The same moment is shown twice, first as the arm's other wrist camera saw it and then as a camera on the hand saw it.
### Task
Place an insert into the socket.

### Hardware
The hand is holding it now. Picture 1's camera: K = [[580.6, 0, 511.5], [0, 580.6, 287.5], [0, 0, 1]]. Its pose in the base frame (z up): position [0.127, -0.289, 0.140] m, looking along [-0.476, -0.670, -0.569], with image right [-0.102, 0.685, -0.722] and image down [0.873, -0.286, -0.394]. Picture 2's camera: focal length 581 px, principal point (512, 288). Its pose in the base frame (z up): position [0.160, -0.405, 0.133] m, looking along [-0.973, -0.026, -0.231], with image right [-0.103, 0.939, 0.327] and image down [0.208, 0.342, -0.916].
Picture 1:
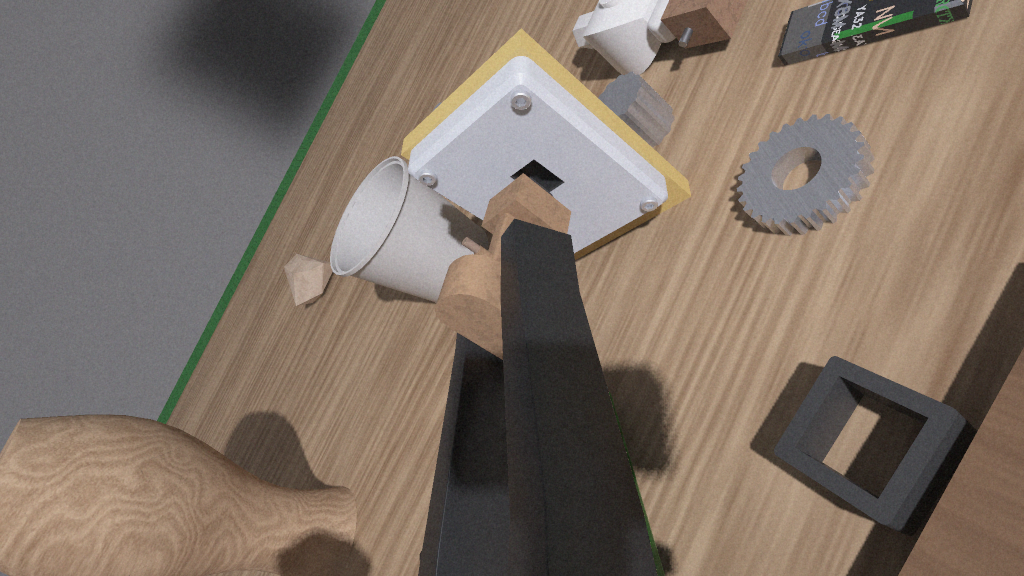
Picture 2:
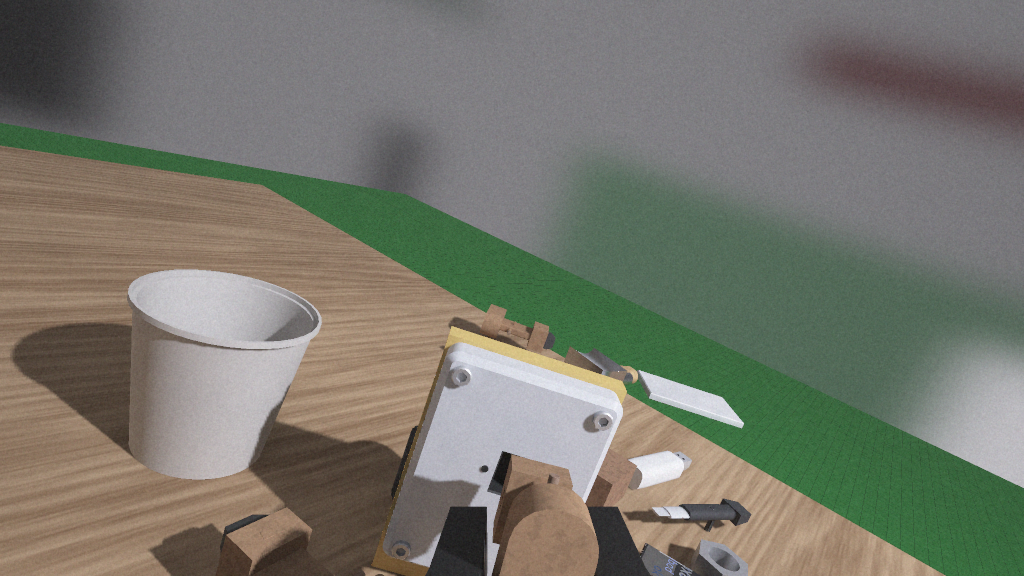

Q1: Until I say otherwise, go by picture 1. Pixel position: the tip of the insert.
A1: (533, 190)
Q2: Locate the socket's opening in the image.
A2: (537, 179)
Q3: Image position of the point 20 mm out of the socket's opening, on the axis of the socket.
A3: (537, 231)
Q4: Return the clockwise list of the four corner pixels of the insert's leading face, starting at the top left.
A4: (516, 187), (530, 176), (551, 193), (537, 203)
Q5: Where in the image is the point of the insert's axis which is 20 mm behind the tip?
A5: (521, 241)
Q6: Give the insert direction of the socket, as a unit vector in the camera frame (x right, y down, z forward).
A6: [0.02, -0.83, 0.55]
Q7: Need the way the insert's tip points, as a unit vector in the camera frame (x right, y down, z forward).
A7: [0.19, -0.78, 0.60]
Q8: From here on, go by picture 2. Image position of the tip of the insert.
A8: (530, 485)
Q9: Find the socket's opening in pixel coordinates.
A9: (511, 476)
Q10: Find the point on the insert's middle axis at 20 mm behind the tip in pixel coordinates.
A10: (533, 521)
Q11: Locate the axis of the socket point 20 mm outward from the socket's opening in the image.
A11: (512, 522)
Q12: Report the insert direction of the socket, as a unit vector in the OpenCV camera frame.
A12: [-0.01, -0.25, 0.97]
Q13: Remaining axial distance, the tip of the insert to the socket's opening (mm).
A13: 10 mm
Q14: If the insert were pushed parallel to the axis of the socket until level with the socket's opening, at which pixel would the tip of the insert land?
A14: (528, 465)
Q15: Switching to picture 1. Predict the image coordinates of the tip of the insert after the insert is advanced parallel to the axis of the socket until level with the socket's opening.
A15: (533, 165)
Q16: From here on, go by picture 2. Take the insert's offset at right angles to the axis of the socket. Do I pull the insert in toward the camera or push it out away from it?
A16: Push it out away from the camera, 3 mm.
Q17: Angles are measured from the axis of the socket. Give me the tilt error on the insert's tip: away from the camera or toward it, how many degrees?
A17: Away from the camera, 11°
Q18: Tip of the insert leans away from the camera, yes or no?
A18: Yes
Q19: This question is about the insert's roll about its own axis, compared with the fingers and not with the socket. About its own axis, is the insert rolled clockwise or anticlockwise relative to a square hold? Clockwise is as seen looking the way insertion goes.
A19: clockwise
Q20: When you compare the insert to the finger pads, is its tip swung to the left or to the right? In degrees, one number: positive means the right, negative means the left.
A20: 0
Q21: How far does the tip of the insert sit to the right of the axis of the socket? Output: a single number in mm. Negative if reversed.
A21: 5
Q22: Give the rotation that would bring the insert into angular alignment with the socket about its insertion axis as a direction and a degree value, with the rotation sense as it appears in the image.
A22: clockwise 4 deg
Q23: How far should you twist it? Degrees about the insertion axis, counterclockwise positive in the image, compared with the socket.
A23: -4
